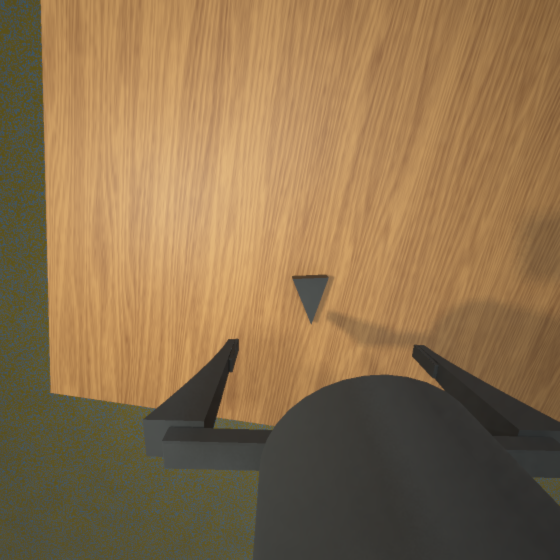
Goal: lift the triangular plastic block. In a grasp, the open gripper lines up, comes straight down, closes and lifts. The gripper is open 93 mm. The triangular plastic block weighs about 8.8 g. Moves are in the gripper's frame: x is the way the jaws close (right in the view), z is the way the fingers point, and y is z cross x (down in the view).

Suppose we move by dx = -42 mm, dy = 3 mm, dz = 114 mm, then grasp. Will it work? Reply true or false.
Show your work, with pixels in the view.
Open fingertips: (211, 288) and (309, 292)
Their height above the table: 3 mm
Way in: a finger hits the triangular plastic block at (312, 291).
Answer: false
